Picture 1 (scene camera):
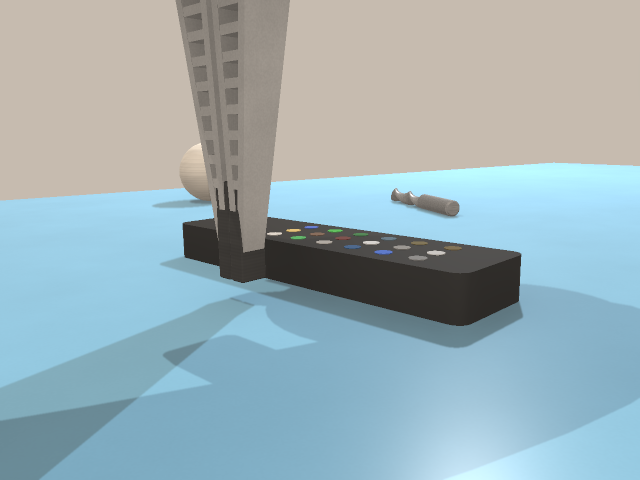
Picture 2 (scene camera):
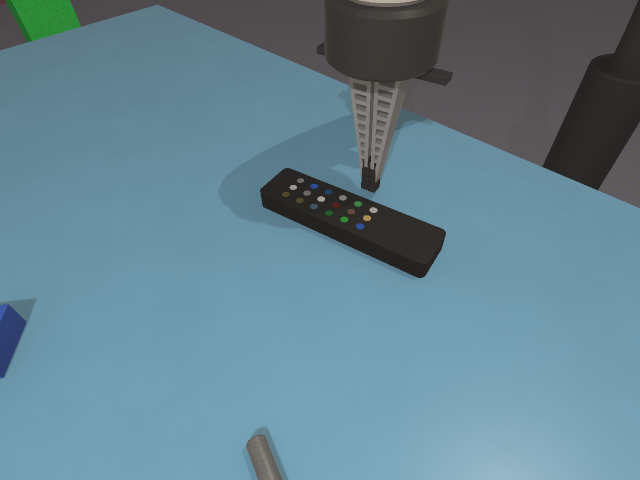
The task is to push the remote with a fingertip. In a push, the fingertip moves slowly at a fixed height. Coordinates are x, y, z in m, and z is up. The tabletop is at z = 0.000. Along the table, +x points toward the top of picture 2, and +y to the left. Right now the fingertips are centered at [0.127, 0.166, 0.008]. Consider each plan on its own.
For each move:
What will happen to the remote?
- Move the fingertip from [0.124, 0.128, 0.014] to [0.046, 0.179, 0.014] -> It slides, and turns clockwise by about 30° (seen from above).
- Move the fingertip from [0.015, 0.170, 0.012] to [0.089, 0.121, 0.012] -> It slides, and turns counterclockwise by about 40° (seen from above).
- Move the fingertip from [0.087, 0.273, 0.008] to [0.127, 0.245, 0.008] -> It slides, and turns clockwise by about 20° (seen from above).
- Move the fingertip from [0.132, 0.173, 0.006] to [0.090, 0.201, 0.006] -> It slides, and turns counterclockwise by about 15° (seen from above).
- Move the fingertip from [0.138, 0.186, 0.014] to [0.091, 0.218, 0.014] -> It slides, and turns counterclockwise by about 20° (seen from above).
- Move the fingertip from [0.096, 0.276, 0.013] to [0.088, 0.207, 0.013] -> It slides, and turns clockwise by about 15° (seen from above).
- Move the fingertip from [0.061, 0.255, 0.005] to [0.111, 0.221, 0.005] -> It slides, and turns clockwise by about 20° (seen from above).
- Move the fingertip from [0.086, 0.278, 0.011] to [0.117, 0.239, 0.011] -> It slides, and turns clockwise by about 15° (seen from above).
